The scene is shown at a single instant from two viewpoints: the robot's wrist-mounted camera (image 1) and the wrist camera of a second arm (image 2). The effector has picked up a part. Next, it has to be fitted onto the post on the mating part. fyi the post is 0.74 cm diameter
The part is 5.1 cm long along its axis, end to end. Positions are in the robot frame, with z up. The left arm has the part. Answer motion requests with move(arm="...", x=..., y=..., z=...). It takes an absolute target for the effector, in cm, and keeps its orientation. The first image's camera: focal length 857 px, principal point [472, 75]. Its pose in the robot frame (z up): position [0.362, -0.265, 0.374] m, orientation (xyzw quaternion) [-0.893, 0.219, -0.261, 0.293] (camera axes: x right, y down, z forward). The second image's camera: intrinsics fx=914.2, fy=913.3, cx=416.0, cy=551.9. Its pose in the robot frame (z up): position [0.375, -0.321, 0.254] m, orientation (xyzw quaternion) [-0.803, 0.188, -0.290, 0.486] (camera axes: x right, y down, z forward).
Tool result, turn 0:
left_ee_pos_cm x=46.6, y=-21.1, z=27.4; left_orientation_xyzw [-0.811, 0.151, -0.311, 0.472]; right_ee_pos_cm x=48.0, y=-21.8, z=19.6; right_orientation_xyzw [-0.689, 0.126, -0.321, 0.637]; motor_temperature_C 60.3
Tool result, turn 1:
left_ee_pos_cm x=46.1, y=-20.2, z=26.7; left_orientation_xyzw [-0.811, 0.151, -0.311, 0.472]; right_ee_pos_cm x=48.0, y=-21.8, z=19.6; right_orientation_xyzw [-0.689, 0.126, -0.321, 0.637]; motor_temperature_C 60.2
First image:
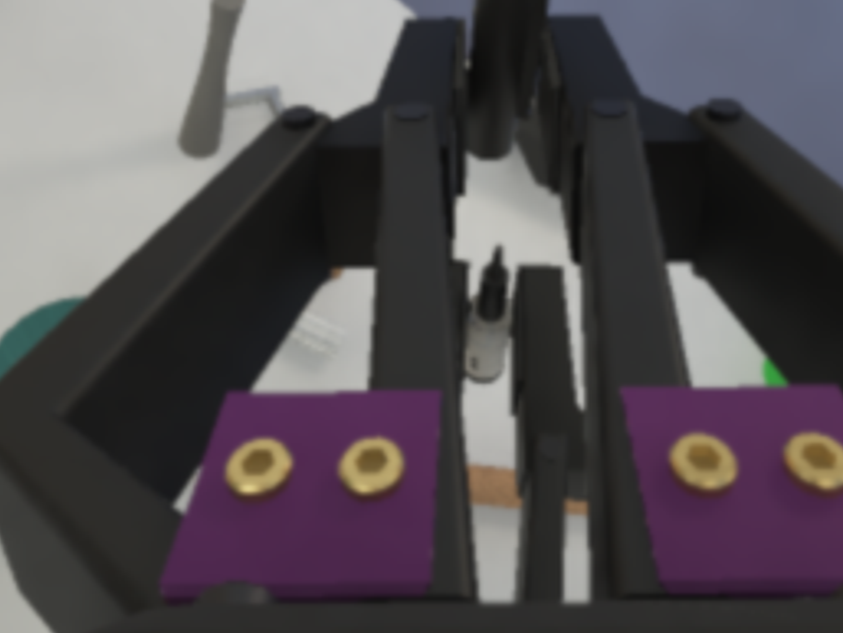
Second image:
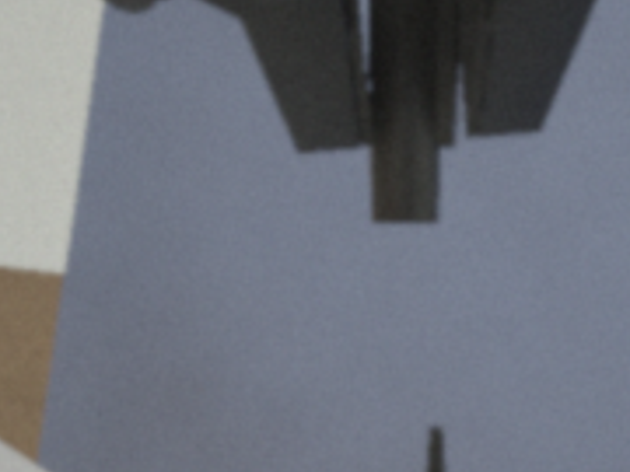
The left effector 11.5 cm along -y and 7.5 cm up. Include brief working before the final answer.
Now at x=46.1, y=-20.2, z=26.7
Move by x=0.0, y=-11.5, z=7.5
x: 46.1 + 0.0 = 46.1
y: -20.2 - 11.5 = -31.7
z: 26.7 + 7.5 = 34.2
=> move(arm="left", x=46.1, y=-31.7, z=34.2)

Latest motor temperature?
60.2 C

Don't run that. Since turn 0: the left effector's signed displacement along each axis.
x=-0.5, y=0.9, z=-0.7
